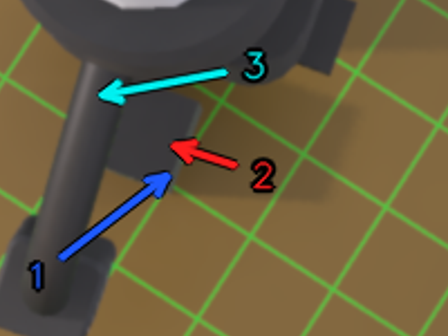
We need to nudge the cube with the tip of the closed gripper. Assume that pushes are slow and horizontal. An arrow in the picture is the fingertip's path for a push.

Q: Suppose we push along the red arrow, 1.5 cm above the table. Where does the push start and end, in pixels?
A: From (234, 165) to (175, 146)

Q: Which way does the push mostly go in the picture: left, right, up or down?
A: left

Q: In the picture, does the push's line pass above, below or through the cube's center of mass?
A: Through it

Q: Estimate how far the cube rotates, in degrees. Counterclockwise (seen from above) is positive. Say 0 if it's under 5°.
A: 0
